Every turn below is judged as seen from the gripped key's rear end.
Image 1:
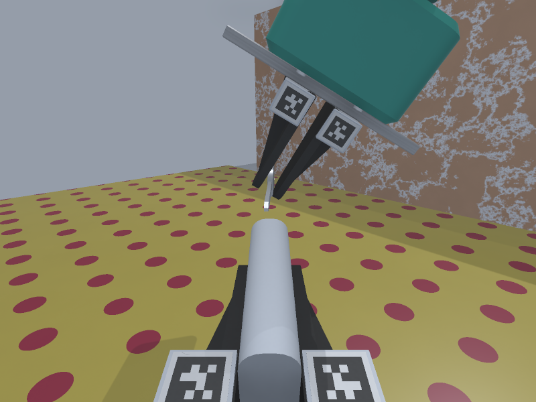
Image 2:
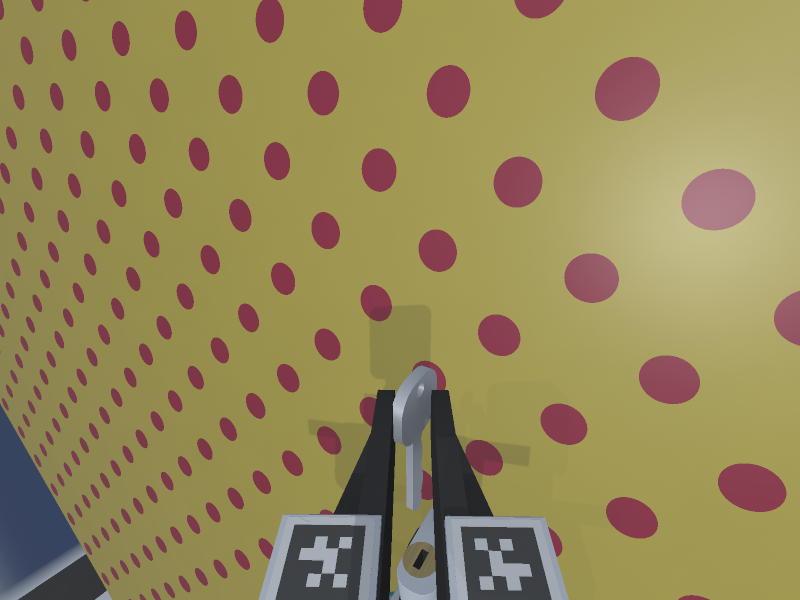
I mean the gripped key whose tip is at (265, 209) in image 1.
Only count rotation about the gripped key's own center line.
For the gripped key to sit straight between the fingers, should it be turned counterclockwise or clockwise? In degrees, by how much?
counterclockwise, 29°
